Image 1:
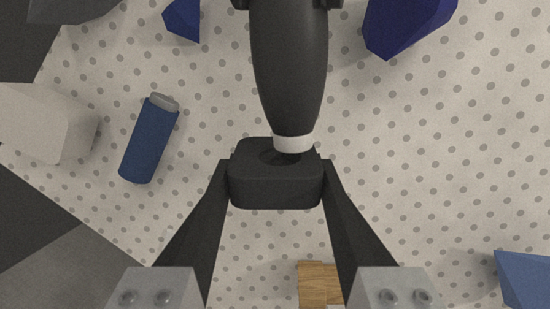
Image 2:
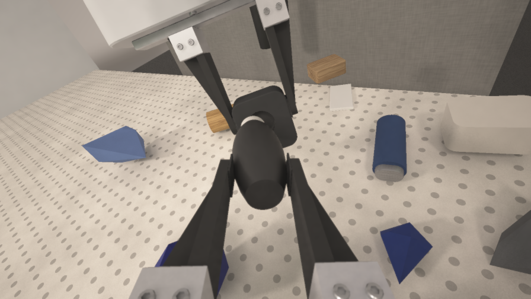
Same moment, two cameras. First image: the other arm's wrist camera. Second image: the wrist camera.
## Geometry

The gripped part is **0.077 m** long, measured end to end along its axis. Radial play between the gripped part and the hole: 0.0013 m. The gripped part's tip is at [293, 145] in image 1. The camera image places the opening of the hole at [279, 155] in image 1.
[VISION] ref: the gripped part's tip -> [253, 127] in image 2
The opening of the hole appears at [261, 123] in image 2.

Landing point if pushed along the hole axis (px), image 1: [292, 158]
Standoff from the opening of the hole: 6.5 mm
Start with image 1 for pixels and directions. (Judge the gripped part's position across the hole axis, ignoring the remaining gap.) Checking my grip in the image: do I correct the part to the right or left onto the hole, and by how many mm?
Left, 6.3 mm
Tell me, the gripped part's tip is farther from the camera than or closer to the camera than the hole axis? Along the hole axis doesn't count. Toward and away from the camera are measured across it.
Closer
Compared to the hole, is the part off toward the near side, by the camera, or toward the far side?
Toward the near side, 2.4 mm.
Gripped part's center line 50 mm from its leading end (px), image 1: [288, 24]
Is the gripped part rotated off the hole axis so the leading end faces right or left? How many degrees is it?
Right, 4°
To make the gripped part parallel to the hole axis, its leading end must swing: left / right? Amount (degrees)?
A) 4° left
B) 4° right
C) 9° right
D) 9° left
A
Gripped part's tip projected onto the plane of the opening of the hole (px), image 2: [253, 123]
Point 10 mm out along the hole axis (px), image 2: [262, 129]
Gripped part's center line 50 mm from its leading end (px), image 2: [259, 163]
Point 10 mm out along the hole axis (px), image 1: [280, 136]
